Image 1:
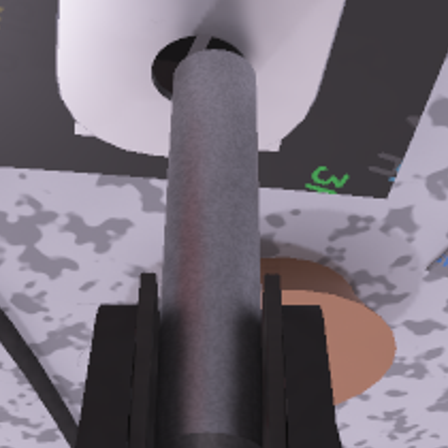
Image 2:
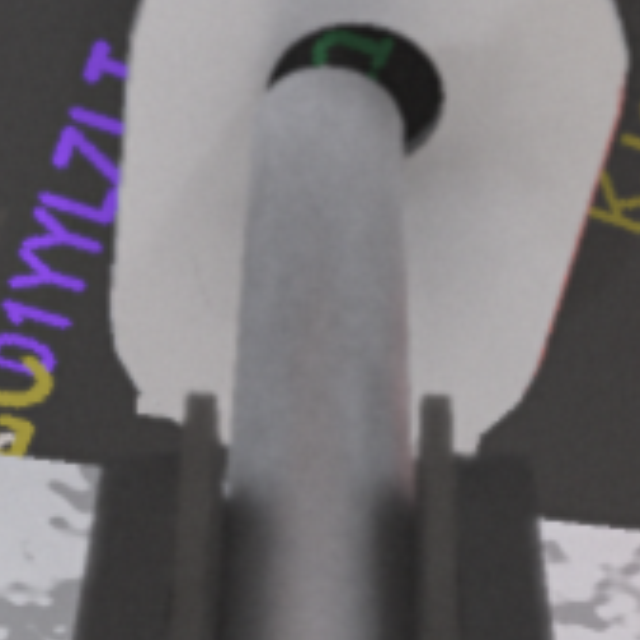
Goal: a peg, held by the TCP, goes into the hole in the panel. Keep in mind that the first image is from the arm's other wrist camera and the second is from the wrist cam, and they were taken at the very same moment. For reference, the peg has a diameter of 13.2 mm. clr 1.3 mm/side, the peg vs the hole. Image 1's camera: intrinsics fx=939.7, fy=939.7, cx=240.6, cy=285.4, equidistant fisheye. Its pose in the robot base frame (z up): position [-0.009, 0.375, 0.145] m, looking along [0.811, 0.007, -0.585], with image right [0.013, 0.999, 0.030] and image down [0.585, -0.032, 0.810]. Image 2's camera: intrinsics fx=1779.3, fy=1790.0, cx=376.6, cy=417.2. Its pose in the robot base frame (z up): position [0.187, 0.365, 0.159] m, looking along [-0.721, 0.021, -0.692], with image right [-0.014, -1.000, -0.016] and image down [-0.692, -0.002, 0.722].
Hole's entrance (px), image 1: [199, 73]
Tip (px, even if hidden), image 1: [215, 72]
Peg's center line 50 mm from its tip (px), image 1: [210, 343]
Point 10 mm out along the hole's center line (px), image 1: [199, 115]
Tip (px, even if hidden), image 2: [327, 120]
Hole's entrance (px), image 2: [355, 98]
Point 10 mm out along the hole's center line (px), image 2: [352, 169]
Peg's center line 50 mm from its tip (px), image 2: [319, 545]
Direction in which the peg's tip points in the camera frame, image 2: [-0.01, -0.70, 0.72]
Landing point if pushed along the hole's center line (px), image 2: [327, 110]
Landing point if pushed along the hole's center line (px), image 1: [214, 66]

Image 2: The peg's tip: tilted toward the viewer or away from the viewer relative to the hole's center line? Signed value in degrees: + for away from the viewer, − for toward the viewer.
+2

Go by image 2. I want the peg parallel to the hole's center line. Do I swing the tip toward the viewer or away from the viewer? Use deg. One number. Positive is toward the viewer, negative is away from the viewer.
+2

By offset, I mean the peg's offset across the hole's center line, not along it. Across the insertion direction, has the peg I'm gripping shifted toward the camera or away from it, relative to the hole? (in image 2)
It has shifted away from the camera.

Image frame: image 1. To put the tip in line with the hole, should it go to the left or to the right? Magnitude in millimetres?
Left, 2.5 mm
